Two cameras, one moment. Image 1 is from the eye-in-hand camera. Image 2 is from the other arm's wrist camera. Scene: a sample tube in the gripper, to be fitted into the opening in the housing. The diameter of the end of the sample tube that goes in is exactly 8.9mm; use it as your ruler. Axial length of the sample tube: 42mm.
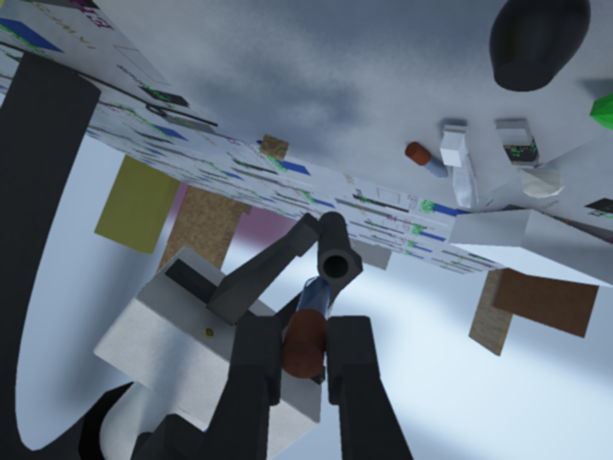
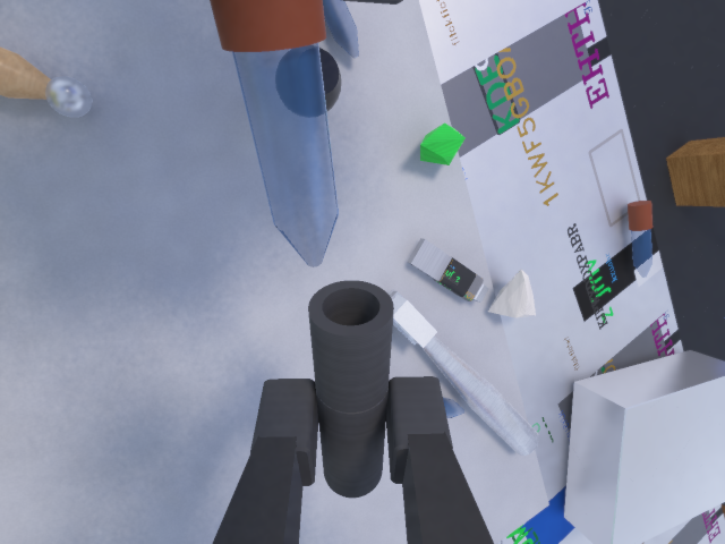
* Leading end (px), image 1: (319, 278)
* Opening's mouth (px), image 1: (335, 266)
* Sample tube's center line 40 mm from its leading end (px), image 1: (302, 353)
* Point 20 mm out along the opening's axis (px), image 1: (338, 293)
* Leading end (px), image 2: (314, 262)
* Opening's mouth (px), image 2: (351, 305)
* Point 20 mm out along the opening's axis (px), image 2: (349, 198)
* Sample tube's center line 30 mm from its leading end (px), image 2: (271, 25)
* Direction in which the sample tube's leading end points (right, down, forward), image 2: [0.06, 0.78, 0.62]
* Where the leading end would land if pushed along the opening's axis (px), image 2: (318, 319)
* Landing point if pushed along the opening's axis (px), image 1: (319, 264)
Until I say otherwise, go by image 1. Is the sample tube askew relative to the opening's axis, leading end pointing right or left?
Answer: Right
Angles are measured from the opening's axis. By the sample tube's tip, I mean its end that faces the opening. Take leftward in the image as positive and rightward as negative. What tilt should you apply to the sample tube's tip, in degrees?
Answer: 5°
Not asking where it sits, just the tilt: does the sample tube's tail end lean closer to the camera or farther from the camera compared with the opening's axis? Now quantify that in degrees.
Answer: Closer, 1 deg
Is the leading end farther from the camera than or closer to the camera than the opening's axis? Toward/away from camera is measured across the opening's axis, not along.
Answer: Closer
